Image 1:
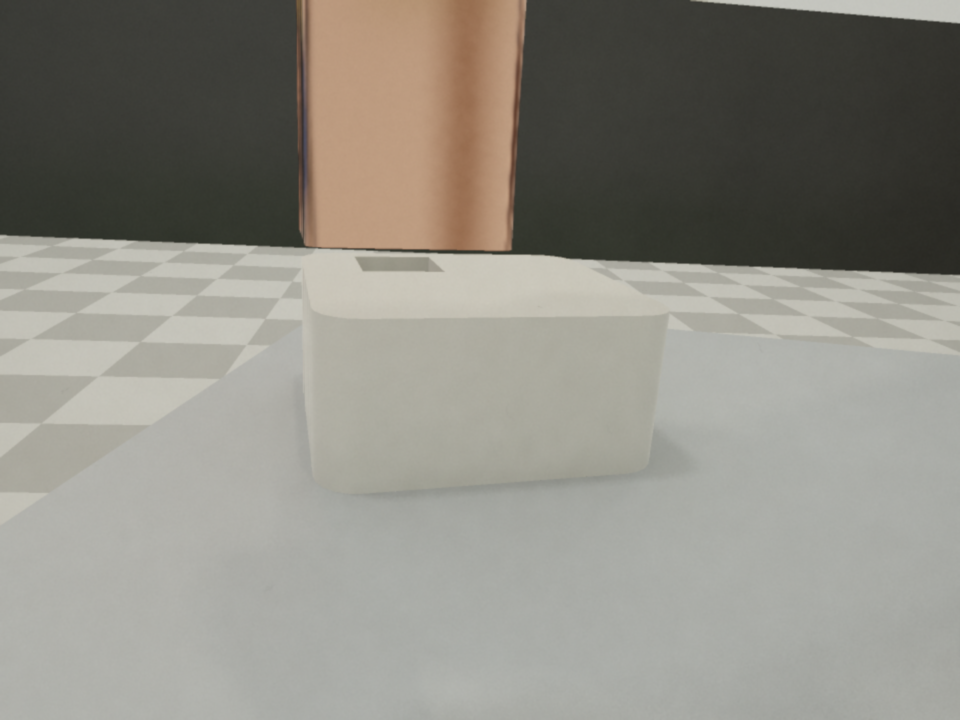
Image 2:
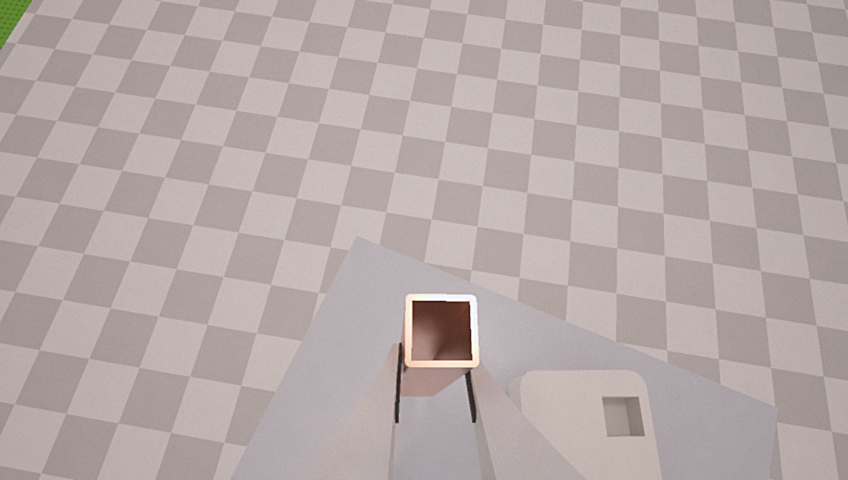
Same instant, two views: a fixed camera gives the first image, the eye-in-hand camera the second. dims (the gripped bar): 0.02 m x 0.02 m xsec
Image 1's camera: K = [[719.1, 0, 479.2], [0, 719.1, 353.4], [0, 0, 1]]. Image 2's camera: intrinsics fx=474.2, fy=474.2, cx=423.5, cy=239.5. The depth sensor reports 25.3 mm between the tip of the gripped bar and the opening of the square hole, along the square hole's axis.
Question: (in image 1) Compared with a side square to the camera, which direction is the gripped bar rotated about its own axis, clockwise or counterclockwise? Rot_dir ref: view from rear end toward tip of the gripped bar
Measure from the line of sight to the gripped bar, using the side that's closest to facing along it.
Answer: Counterclockwise

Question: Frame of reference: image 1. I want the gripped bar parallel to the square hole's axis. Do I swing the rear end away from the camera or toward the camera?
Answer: Toward

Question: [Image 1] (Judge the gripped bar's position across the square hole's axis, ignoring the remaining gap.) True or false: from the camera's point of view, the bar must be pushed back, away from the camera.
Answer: True

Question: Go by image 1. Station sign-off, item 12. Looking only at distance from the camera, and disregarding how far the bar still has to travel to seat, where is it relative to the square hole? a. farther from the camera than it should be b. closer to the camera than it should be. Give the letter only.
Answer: b
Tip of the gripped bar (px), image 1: [397, 237]
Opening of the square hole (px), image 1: [397, 263]
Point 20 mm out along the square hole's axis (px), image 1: [399, 190]
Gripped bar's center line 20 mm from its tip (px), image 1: [401, 36]
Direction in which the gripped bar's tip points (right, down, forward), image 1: [-0.05, 0.97, 0.25]
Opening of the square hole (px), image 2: [623, 416]
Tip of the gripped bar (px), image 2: [416, 377]
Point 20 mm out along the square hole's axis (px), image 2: [638, 415]
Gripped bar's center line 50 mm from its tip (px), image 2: [422, 365]
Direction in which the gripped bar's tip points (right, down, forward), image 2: [-0.07, 0.37, 0.93]
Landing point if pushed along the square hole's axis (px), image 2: [416, 381]
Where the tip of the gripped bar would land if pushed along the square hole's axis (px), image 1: [392, 453]

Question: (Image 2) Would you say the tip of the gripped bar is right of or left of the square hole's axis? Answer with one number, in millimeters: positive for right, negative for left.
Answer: -119

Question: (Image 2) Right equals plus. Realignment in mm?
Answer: 119 mm
